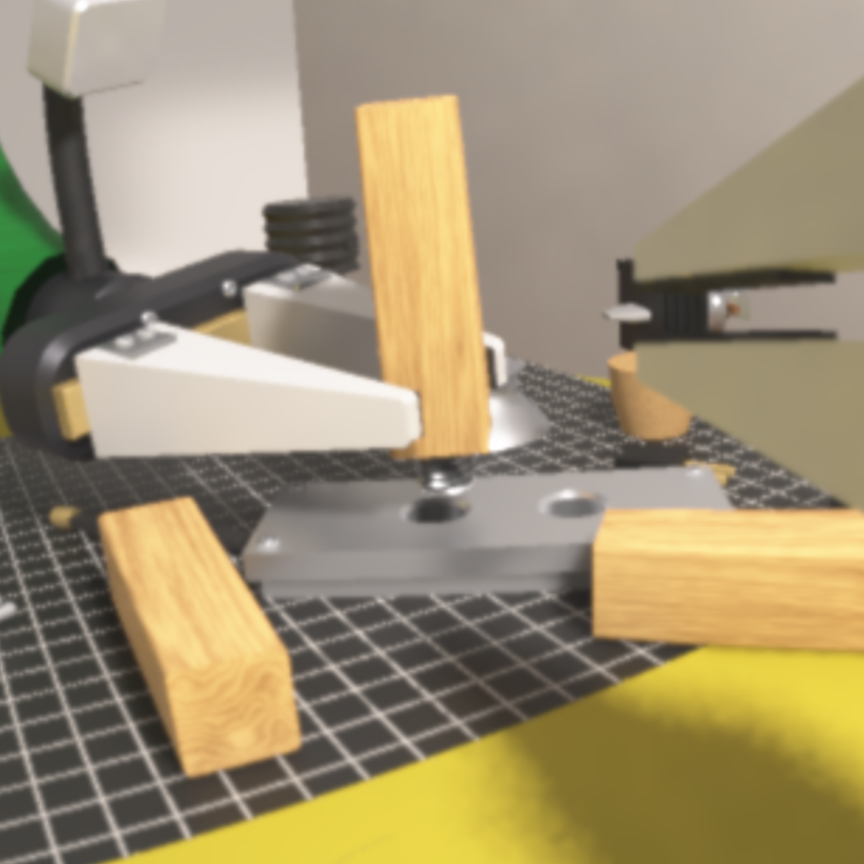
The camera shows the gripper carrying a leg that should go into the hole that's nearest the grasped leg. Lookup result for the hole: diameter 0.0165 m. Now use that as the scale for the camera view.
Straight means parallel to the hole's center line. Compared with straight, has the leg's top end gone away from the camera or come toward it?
Toward

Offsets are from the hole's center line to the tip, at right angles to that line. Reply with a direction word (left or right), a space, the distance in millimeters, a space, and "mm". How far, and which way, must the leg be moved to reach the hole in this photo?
left 3.8 mm

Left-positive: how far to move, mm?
3.8 mm

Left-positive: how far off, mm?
-3.8 mm

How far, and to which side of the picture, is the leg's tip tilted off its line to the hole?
2.0° to the right

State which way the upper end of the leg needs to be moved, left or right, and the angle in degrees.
Right, 2.0 degrees

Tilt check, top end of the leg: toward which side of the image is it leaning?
Left
